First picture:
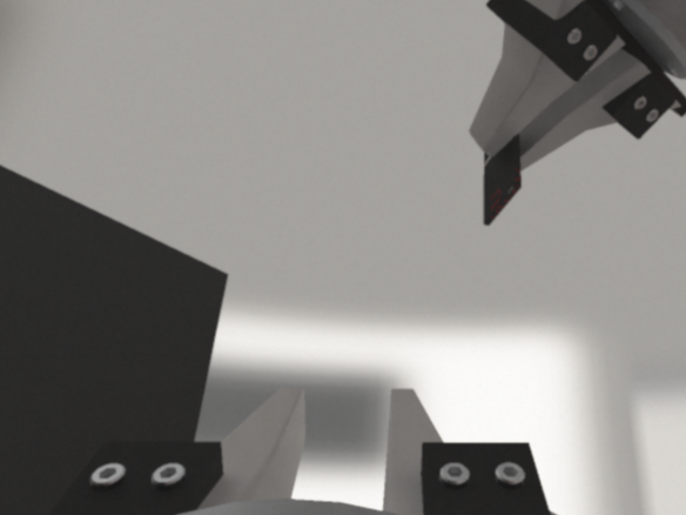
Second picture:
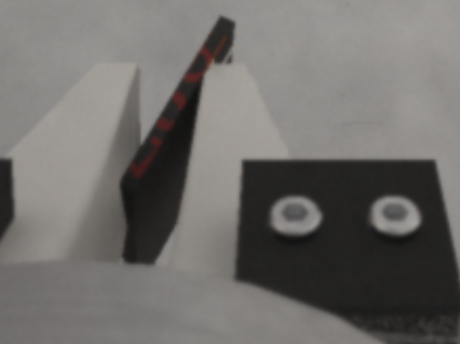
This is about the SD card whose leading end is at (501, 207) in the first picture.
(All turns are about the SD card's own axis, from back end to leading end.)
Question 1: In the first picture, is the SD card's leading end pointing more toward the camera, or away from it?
Toward

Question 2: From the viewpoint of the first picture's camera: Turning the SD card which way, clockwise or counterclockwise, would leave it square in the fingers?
Clockwise

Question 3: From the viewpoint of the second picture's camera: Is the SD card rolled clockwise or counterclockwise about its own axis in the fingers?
Clockwise

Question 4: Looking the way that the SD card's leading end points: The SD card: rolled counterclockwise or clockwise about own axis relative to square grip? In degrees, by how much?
Clockwise, 25°
